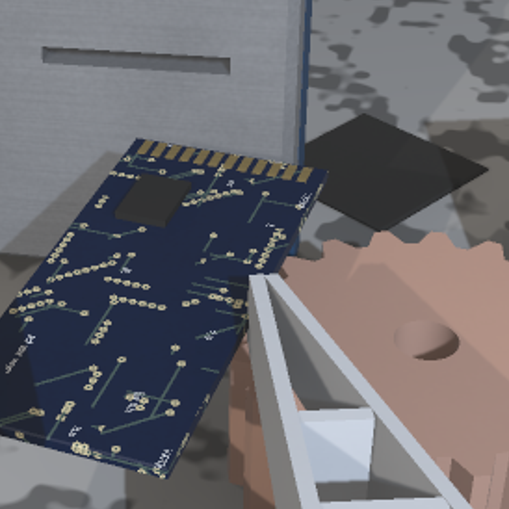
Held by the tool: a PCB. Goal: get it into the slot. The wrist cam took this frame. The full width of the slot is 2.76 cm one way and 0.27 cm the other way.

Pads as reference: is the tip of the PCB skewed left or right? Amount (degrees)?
right, 24°

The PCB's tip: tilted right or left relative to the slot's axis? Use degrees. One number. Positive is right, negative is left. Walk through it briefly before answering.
Tip at [230, 158]
50 mm back along its center line: [83, 385]
If it were straight, that would be at [156, 399]
The difference has a component of 72.2 px left
At about 9.37 px/mm, that's 72.2 / 9.37 = 7.7 mm
Its back end leans asin(7.7 / 50) = 9° that way, so its tip points right
Answer: 9

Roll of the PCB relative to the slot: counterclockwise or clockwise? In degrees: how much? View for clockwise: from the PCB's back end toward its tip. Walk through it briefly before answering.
Across its tip, its midline runs from [137, 142] to [328, 174]
Matched to the slot, that would run from [137, 142] to [328, 174]
So it's rolled about 0°
Answer: 0°

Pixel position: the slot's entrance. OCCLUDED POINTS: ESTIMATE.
[134, 60]

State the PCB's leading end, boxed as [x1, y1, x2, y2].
[137, 137, 328, 180]

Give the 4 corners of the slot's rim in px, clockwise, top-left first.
[41, 46], [230, 57], [230, 75], [42, 63]

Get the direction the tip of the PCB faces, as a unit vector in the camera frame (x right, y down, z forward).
[0.41, -0.57, 0.71]

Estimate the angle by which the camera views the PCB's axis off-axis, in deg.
35°

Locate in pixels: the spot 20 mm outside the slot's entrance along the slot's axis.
[103, 129]

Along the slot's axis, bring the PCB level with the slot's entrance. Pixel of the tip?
[248, 97]

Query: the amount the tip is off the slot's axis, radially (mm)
17.1 mm
